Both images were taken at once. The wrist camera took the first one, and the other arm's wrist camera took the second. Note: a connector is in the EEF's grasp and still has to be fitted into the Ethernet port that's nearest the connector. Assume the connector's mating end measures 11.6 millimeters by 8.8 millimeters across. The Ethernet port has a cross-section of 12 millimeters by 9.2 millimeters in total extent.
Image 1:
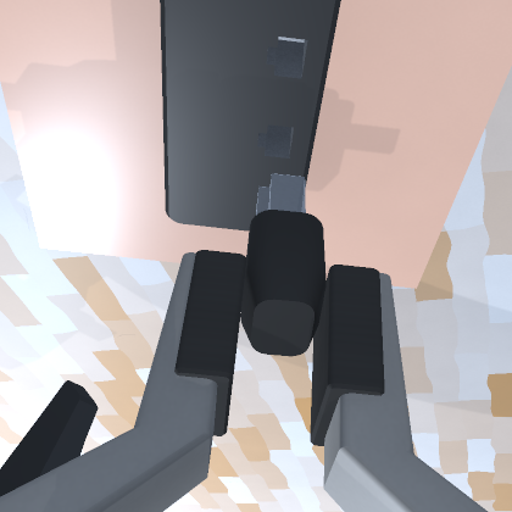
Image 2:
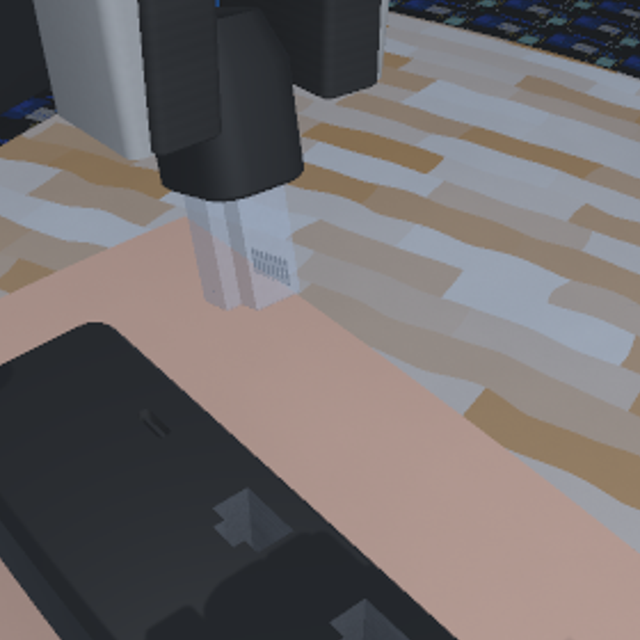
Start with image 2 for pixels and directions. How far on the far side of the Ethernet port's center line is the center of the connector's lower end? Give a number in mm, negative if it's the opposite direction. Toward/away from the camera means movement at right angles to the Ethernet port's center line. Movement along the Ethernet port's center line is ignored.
0
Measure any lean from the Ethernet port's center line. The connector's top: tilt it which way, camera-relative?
Toward the camera.
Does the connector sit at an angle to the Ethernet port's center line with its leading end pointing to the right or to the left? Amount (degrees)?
6.8° right
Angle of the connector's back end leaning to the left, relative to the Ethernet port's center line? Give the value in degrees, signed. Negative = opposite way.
+6.8
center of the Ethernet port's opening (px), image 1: (290, 58)
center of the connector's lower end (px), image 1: (285, 198)
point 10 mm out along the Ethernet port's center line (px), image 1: (288, 84)
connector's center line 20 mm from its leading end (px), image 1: (283, 264)
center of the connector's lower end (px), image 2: (251, 291)
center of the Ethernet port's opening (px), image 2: (252, 519)
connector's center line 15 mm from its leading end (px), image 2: (232, 179)
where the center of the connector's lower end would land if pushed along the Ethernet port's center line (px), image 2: (264, 519)
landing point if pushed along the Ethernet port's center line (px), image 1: (295, 63)
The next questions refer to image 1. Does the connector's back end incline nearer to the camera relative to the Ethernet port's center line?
yes
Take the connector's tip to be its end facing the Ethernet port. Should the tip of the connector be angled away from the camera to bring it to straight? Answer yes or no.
no
